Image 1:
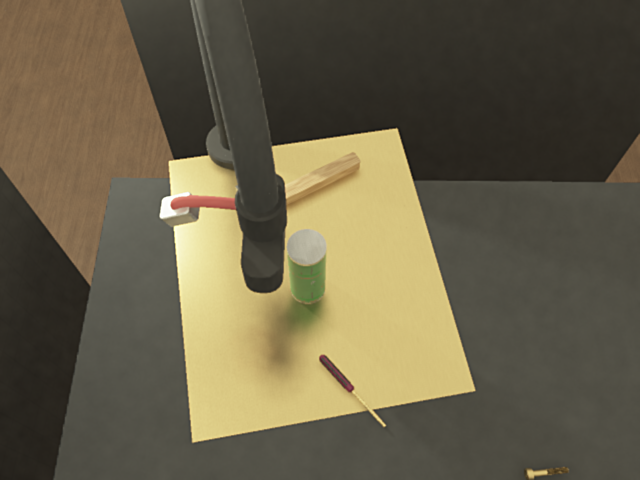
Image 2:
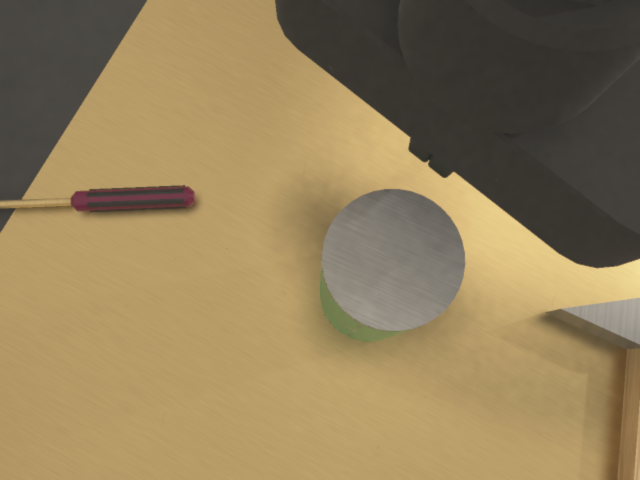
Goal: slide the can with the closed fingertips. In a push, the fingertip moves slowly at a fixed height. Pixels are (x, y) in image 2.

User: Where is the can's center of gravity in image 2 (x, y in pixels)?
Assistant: (378, 279)
